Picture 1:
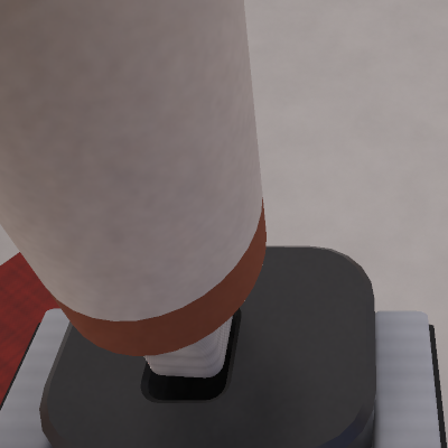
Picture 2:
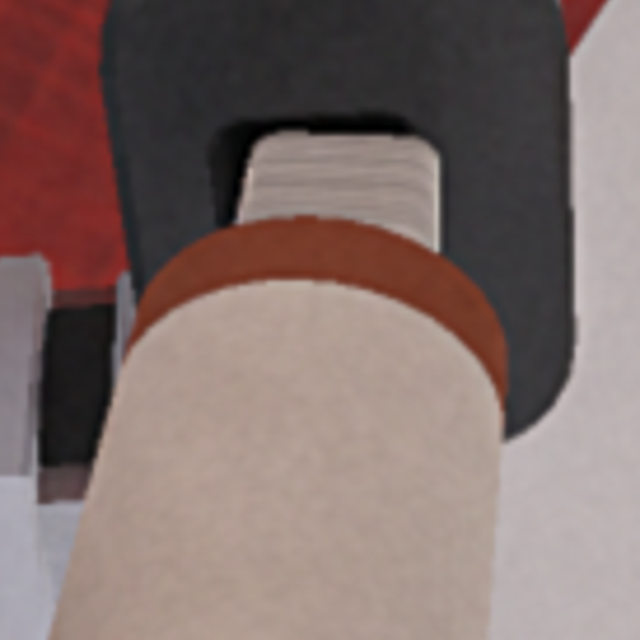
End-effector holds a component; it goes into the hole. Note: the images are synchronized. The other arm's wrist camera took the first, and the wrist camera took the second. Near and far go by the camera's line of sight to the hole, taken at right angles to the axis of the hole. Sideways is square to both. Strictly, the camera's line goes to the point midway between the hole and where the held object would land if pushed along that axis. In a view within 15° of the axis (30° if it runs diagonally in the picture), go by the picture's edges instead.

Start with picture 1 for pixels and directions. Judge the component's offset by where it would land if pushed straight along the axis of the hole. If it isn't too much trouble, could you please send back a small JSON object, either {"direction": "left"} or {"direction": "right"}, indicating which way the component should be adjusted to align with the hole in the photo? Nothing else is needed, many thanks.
{"direction": "left"}
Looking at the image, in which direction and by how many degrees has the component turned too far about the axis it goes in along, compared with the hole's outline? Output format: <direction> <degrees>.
clockwise 2.0
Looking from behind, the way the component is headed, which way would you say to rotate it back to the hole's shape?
Counterclockwise.
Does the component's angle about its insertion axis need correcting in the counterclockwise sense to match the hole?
Yes.
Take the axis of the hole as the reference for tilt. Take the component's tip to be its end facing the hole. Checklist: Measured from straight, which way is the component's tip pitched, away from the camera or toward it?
The tip is pitched 6.6° away from the camera.
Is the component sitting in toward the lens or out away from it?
out
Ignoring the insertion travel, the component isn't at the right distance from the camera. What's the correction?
Bring it closer to the camera.
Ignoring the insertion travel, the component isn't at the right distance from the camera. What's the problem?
It's too far from the camera.
